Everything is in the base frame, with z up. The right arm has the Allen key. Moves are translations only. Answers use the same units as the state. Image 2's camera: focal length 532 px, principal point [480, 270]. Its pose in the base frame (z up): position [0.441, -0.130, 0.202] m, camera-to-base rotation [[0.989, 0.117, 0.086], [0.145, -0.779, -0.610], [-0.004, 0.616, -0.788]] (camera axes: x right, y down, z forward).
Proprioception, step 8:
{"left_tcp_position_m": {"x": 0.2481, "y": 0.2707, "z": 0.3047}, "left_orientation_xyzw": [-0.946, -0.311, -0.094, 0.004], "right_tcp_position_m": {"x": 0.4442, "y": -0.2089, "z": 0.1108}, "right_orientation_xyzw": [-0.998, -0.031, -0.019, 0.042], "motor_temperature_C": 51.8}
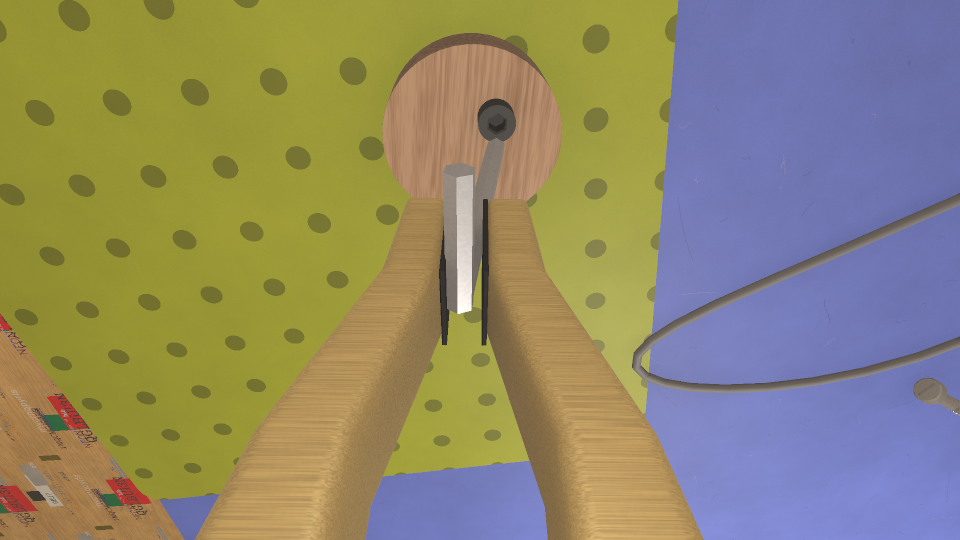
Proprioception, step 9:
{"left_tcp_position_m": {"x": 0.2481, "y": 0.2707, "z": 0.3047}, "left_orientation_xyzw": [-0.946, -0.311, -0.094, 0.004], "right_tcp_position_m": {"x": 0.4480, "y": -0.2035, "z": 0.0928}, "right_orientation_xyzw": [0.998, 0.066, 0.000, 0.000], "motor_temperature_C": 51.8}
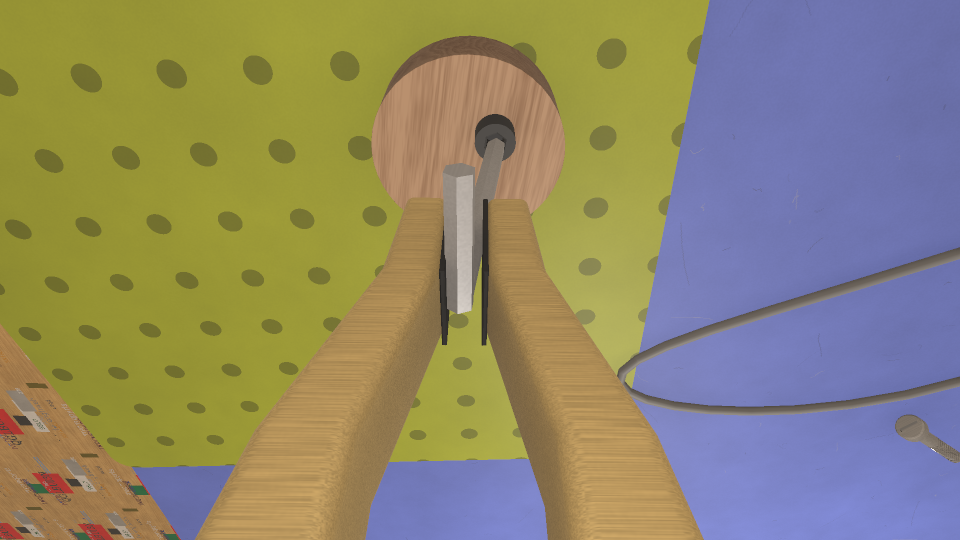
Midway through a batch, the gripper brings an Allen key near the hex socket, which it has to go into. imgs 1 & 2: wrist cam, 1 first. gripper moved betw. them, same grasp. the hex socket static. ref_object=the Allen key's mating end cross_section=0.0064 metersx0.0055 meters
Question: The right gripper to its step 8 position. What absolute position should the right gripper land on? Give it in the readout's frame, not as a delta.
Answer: {"x": 0.4442, "y": -0.2089, "z": 0.1108}

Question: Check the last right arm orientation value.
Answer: [0.998, 0.066, 0.000, 0.000]
